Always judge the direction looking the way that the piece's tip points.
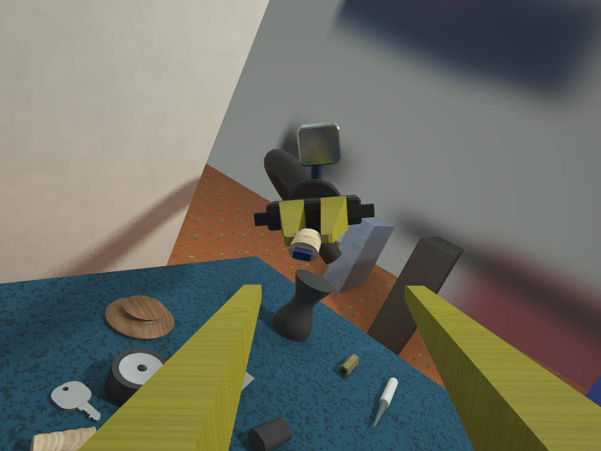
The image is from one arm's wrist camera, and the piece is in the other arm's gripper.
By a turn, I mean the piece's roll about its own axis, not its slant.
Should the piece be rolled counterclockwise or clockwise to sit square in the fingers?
clockwise
